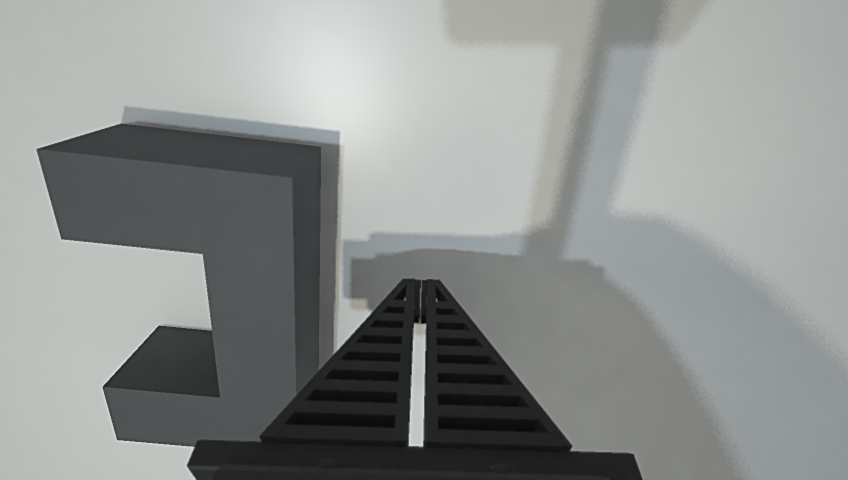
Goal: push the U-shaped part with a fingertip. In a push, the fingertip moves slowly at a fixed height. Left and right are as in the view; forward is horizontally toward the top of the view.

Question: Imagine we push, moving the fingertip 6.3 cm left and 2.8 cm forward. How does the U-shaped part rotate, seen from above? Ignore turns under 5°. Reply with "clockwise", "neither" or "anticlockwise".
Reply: anticlockwise
